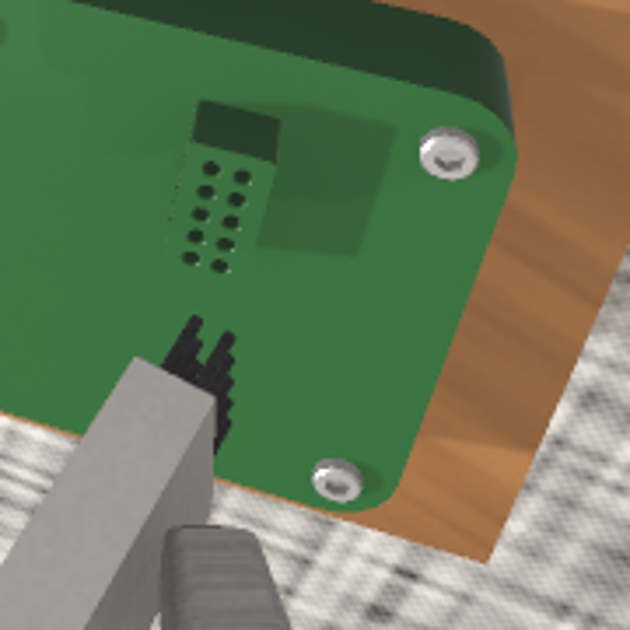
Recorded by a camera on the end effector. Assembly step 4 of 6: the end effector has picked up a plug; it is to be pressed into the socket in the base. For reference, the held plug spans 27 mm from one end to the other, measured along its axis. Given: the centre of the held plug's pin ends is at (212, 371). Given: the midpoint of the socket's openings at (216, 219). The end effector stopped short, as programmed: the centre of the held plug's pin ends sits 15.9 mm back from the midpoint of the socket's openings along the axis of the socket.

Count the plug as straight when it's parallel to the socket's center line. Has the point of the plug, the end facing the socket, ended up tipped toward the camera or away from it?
Toward the camera
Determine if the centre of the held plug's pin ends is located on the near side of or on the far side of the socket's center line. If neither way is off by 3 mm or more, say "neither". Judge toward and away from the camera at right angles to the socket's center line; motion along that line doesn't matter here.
neither
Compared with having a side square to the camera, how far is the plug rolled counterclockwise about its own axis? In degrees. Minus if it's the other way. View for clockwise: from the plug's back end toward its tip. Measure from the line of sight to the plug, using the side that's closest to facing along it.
16
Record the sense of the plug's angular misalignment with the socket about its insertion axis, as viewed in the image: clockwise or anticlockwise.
anticlockwise
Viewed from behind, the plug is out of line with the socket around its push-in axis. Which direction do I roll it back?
Clockwise
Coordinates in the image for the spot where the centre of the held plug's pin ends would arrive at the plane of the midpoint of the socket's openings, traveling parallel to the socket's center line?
(234, 221)
